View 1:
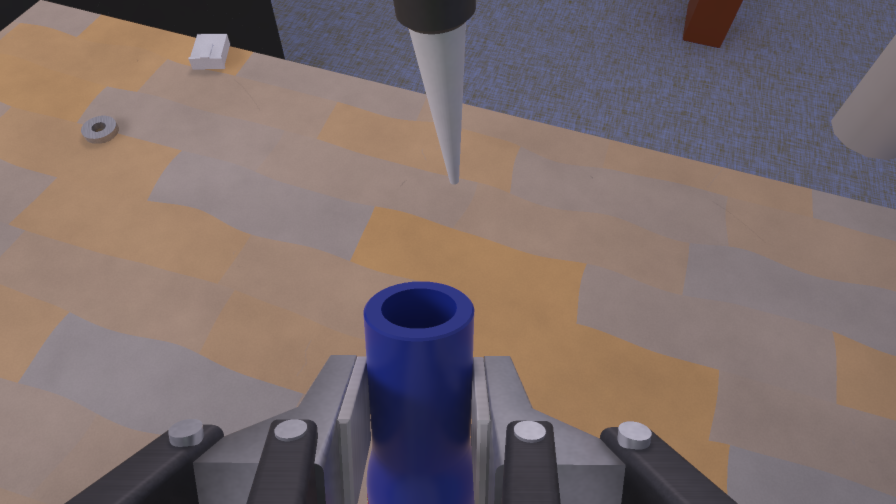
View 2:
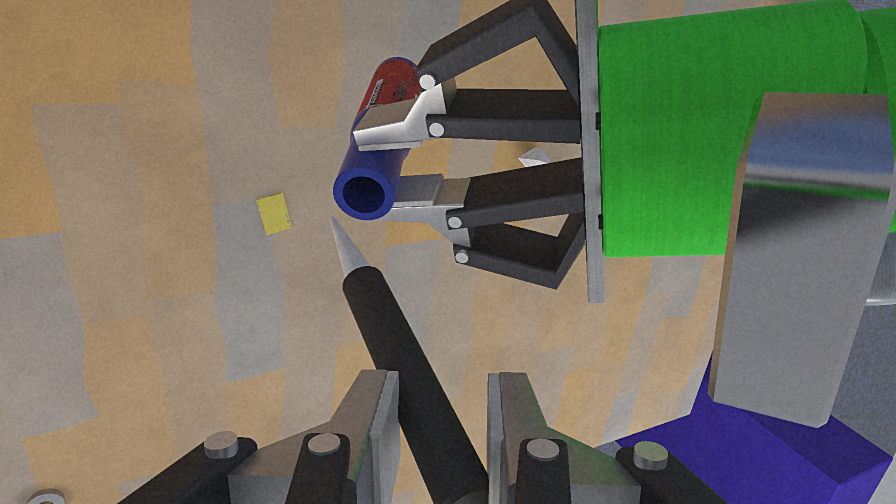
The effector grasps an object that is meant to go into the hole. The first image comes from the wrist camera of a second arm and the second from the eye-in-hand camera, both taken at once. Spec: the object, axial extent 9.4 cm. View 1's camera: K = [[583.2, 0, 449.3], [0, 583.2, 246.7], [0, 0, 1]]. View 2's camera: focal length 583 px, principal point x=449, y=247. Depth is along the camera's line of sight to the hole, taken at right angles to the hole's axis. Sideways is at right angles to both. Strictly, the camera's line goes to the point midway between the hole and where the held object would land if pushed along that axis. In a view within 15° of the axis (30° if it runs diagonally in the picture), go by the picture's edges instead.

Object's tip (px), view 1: x=454, y=181
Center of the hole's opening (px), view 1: x=419, y=307
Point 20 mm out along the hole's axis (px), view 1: x=417, y=204
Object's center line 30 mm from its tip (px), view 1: x=436, y=16
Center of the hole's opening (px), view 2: x=363, y=195
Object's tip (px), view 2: x=332, y=218
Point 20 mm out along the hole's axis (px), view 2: x=352, y=229
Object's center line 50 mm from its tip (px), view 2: x=387, y=334
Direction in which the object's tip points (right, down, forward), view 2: [-0.39, -0.55, 0.74]
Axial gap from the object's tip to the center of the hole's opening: 22.7 mm
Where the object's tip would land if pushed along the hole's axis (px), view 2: x=346, y=179
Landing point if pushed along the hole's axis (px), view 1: x=453, y=296
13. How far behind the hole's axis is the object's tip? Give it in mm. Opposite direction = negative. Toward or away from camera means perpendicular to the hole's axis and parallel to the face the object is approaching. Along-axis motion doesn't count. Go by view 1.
3.8
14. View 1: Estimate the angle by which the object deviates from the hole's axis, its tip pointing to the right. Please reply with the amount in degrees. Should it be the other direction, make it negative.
5.7
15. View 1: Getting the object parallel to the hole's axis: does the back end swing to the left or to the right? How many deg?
Right, 5.7 deg
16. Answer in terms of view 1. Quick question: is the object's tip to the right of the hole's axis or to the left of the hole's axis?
Right
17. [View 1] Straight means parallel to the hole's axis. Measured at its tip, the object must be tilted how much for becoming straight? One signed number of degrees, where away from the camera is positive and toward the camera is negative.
-24.7°
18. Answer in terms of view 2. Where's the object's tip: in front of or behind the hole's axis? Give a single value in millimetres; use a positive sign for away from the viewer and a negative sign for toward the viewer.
-3.3
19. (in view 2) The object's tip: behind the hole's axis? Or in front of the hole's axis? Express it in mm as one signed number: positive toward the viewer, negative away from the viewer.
3.3
